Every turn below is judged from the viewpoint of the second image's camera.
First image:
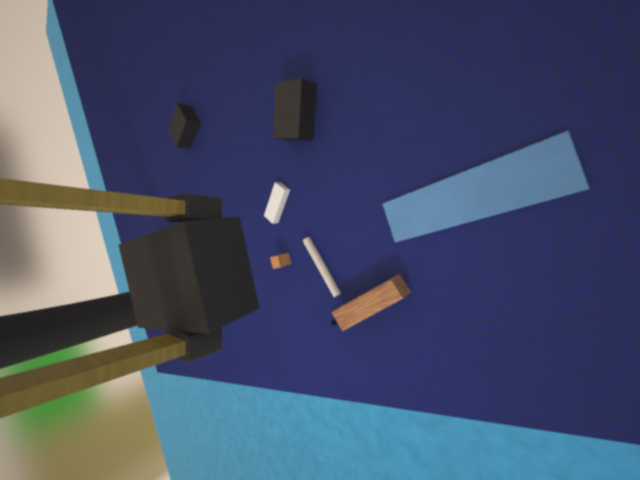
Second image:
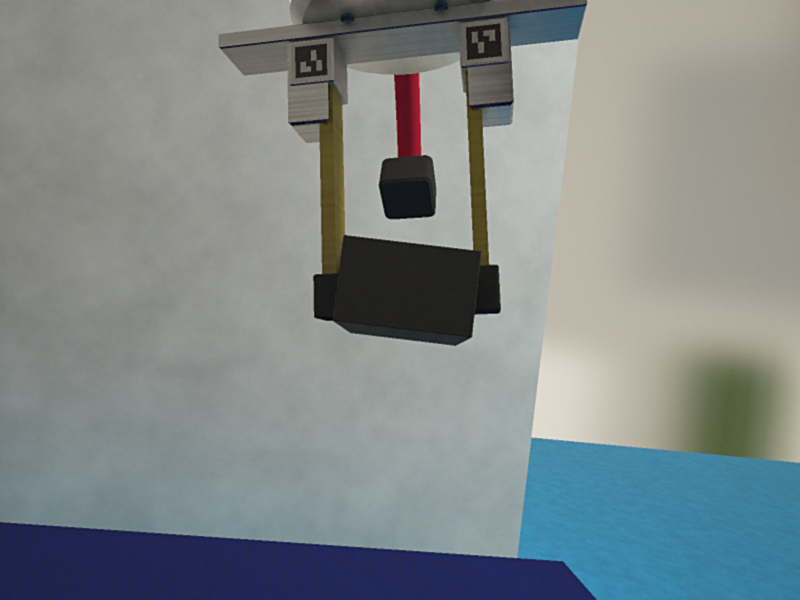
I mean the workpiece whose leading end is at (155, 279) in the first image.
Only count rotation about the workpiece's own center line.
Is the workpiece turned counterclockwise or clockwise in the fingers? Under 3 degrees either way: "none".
clockwise
